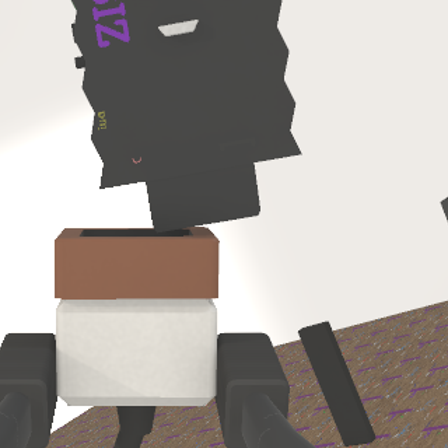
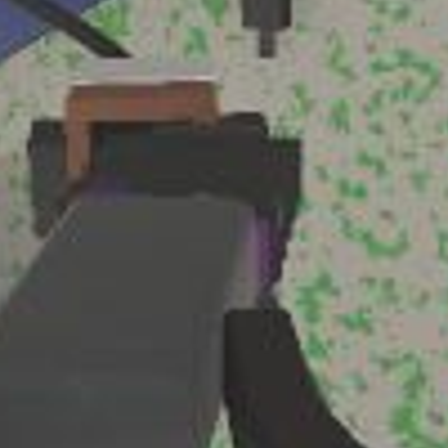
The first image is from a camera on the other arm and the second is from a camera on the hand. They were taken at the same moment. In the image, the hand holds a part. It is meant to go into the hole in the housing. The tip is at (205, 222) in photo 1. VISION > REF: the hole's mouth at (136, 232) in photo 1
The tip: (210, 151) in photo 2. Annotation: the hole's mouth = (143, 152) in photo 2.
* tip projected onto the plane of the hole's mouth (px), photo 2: (210, 148)
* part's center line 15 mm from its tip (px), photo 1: (189, 116)
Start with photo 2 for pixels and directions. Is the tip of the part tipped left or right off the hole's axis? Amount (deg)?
9° right
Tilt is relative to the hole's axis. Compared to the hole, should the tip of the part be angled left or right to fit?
Left.
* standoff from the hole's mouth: 1 mm
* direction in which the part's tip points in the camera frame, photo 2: [0.24, -0.22, 0.95]
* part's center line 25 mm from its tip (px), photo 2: (180, 212)
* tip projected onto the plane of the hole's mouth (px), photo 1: (204, 232)
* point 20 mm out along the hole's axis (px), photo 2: (138, 203)
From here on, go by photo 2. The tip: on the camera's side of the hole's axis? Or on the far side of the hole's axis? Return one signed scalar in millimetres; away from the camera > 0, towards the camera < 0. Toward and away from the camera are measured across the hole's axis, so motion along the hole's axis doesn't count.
-1
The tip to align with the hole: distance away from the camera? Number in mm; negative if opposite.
1
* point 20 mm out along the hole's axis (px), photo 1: (136, 88)
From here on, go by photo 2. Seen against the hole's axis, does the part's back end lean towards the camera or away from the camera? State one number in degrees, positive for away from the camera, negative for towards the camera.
-1
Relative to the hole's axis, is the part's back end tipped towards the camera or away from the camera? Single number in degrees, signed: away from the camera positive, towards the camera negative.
-1
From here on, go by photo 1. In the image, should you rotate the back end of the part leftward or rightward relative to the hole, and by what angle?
Rightward, 9°
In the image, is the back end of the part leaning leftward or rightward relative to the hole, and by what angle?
Leftward, 9°
